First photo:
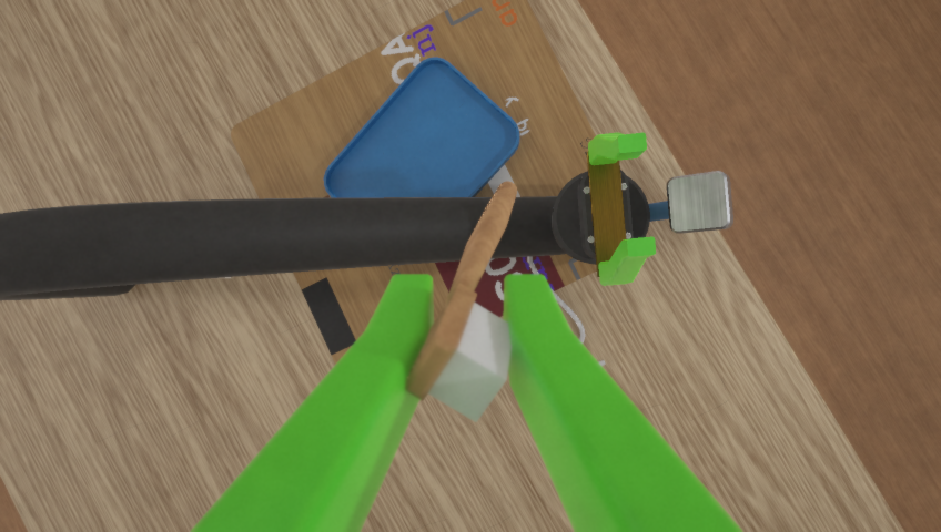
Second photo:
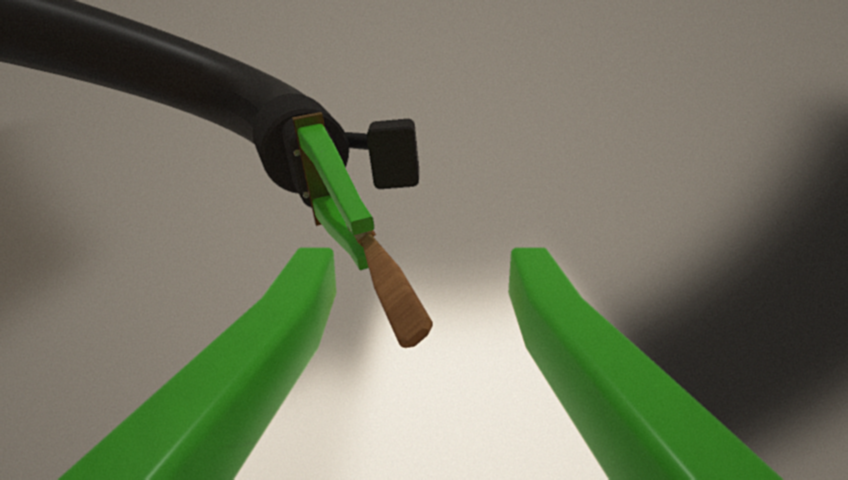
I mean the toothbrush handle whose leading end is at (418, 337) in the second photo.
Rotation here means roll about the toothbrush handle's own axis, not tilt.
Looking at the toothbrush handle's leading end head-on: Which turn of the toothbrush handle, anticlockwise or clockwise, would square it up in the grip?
clockwise
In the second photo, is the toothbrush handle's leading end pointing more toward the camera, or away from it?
toward
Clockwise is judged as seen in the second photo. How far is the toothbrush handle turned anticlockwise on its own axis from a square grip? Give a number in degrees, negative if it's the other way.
31
